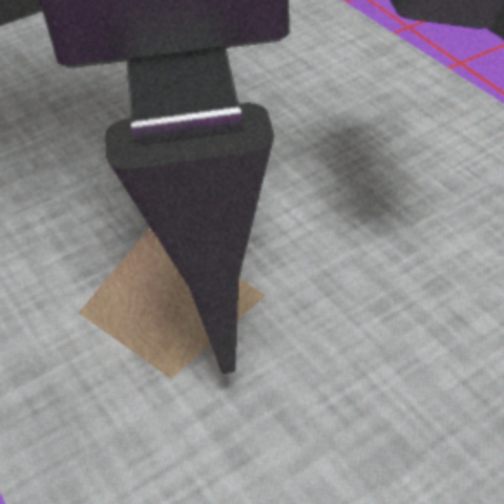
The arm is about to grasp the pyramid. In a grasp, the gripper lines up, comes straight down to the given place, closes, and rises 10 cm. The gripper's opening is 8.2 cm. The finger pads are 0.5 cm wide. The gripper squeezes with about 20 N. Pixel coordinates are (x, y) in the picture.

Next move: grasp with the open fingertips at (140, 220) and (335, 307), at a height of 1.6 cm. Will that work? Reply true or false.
false
